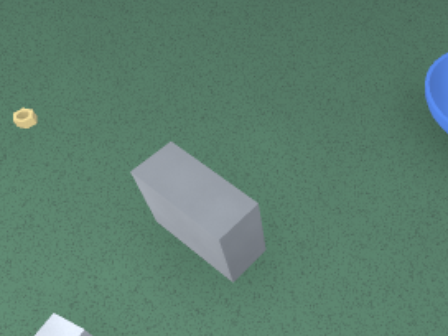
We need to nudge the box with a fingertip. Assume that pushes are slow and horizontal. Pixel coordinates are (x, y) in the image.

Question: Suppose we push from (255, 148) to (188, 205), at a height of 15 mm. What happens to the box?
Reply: It slides, and turns counterclockwise by about 45° (seen from above).
